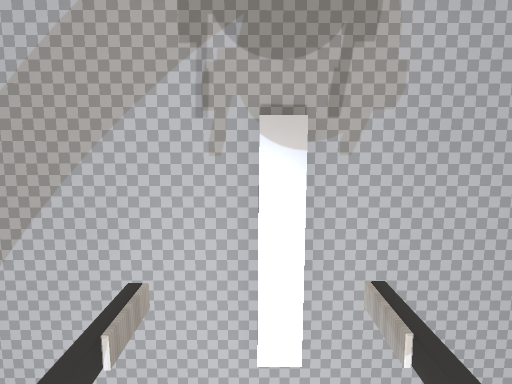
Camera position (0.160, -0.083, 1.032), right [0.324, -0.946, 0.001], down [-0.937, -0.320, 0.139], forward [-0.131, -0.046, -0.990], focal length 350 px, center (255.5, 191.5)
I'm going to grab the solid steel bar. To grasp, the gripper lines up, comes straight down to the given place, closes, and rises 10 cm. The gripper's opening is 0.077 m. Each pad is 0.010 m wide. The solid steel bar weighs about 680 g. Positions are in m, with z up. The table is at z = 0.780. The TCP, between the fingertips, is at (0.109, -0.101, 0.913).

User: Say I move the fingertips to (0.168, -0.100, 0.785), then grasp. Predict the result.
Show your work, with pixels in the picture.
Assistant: Open fingertips: (226, 140) and (336, 139)
Their height above the table: 0.005 m
Way in: clear.
The fingers overlap it by 0.010 m from their tips.
Width at the pads: 0.031 m
Once gripped, the pads press on it head-on.
Weight: about 680 g
Center of mass: (280, 244), 0.075 m horizontally from the middle of where it's gripped
That's more twist than the pads can resist.
Answer: It swings in the fingers, since they grip too far from its center of mass.
